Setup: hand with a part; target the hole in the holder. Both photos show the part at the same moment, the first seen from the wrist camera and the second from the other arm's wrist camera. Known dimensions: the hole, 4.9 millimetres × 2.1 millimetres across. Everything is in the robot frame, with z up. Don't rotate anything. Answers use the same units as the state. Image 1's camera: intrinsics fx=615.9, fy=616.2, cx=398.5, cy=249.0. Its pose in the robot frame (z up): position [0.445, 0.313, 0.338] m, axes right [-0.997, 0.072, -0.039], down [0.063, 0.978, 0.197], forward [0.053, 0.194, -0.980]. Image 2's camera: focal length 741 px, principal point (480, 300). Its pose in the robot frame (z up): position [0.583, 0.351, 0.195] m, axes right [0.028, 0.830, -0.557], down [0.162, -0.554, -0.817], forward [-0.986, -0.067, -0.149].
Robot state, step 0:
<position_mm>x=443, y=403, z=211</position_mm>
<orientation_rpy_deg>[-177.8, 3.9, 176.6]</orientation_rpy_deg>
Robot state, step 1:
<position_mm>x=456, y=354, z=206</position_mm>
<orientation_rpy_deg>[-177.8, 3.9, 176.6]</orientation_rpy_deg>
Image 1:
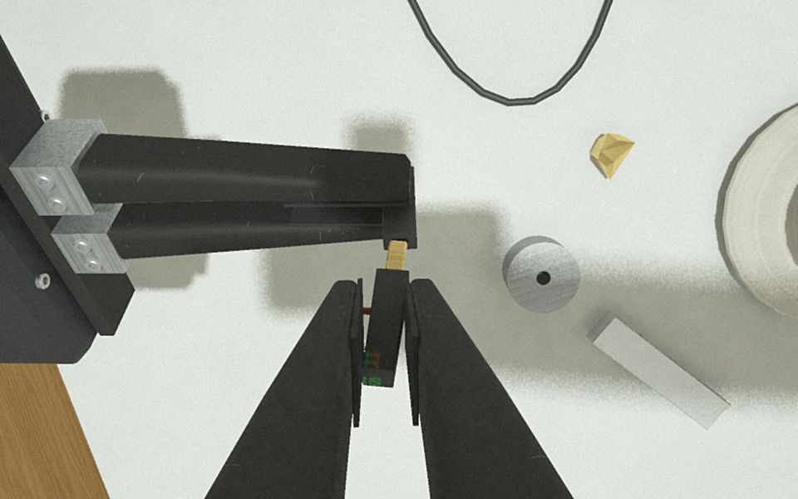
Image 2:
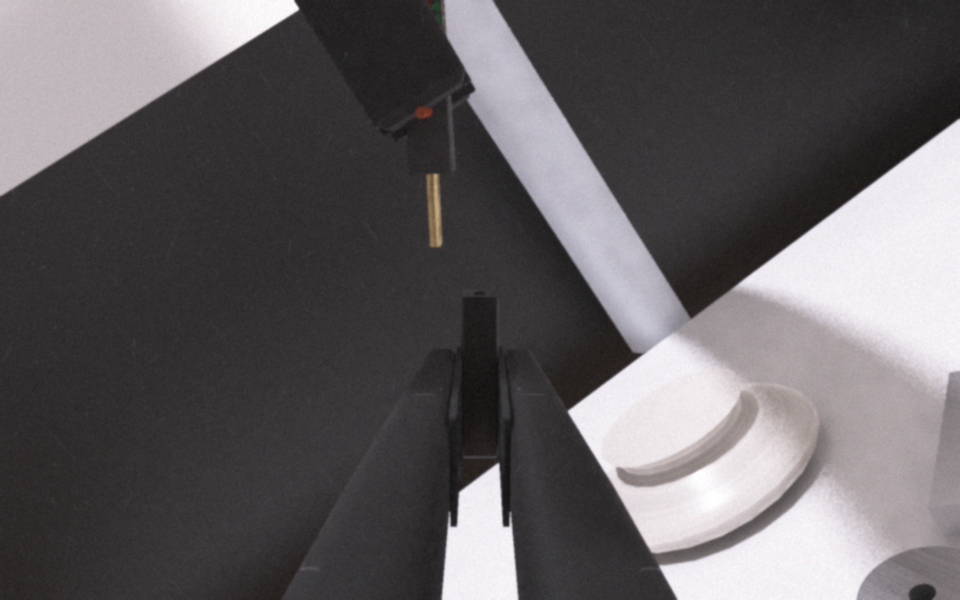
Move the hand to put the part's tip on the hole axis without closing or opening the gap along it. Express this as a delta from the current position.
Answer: x=0, y=6, z=-4
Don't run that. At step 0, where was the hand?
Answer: x=443, y=403, z=211
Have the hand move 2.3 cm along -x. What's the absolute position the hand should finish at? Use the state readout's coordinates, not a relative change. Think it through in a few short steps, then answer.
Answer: Now at x=456, y=354, z=206
Move by x=-23, y=0, z=0
x: 456 - 23 = 433
y: 354 + 0 = 354
z: 206 + 0 = 206
=> x=433, y=354, z=206
